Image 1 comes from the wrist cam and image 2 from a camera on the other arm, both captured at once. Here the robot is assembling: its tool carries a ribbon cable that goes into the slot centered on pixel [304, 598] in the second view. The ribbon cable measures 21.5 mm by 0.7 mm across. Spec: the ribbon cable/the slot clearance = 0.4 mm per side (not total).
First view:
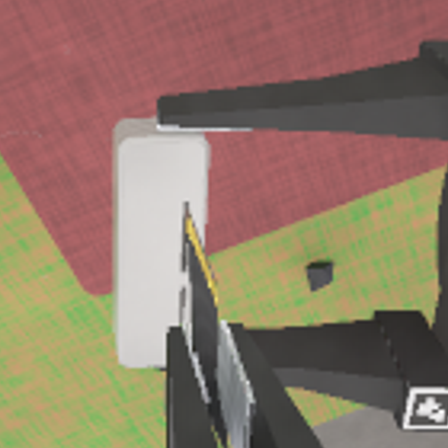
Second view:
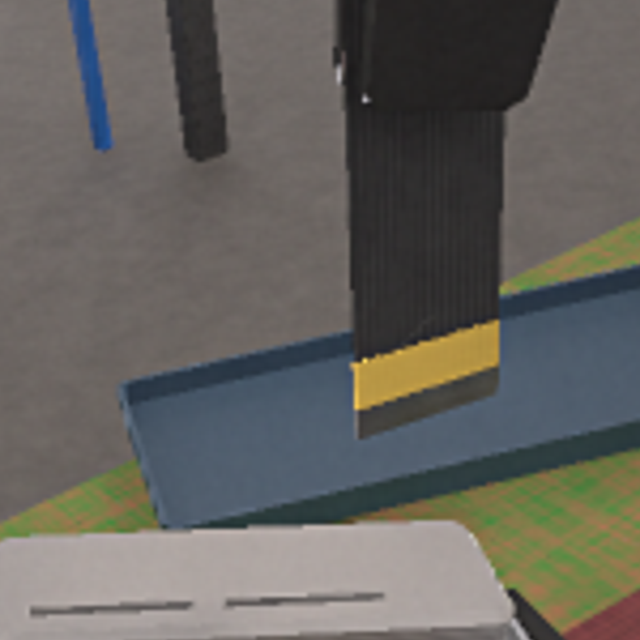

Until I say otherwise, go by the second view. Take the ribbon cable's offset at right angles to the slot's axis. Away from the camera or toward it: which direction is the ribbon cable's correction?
Toward the camera.
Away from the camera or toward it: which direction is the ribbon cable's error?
Away from the camera.
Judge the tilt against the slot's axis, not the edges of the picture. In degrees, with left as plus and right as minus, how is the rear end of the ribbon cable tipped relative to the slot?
+10°
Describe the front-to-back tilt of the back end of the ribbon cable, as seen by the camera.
Leaning away from the camera
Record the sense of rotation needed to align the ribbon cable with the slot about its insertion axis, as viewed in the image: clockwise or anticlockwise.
clockwise
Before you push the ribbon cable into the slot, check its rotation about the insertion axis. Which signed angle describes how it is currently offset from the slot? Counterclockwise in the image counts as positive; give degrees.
+20°
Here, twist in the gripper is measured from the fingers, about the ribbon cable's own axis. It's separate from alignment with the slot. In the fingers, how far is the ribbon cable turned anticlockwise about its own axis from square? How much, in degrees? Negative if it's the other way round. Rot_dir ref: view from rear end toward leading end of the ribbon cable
21
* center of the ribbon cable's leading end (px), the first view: [201, 245]
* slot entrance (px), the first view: [185, 238]
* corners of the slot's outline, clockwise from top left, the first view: [183, 202], [189, 201], [186, 273], [180, 274]
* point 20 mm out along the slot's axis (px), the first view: [197, 275]
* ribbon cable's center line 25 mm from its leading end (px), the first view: [205, 313]
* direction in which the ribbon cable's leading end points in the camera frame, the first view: [0.02, -0.58, 0.81]
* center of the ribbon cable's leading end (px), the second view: [428, 415]
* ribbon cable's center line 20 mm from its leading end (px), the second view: [428, 259]
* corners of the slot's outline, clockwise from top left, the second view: [224, 598], [382, 591], [385, 598], [225, 605]
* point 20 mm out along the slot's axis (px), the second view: [321, 477]
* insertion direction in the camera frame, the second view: [-0.02, 0.83, 0.56]
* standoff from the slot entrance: 28.0 mm
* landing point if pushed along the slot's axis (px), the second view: [395, 589]
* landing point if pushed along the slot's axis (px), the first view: [183, 195]
